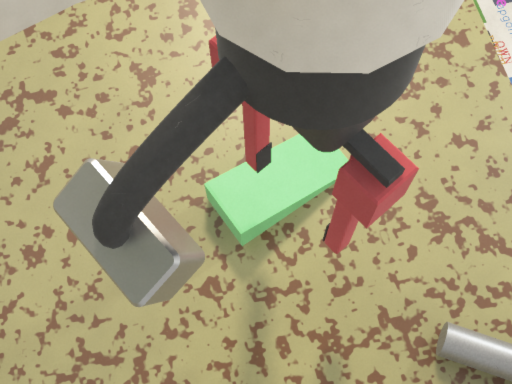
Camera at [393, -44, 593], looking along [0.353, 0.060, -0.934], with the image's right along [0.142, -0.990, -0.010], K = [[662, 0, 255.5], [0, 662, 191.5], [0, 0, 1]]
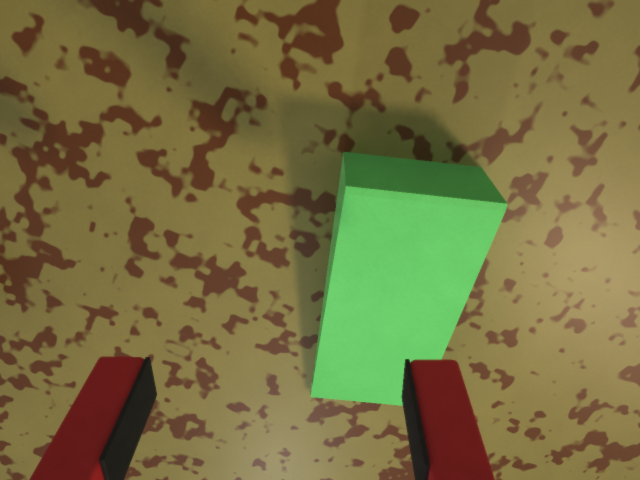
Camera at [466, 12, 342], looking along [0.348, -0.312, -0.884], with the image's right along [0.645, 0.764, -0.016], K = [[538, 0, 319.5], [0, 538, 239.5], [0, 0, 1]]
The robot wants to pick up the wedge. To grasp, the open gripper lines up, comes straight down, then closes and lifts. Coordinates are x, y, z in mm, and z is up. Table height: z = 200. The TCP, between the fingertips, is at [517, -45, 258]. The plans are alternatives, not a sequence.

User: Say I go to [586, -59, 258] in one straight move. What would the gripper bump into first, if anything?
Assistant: Nothing

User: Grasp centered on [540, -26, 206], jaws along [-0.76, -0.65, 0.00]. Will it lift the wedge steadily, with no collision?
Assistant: Yes.

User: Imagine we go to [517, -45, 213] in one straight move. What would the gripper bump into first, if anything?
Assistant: The wedge

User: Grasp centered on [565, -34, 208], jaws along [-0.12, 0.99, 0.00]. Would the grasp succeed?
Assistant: No

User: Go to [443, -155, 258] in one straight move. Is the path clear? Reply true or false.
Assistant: true

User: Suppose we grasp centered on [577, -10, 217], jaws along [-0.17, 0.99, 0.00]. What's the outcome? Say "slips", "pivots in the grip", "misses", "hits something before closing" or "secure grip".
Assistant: misses
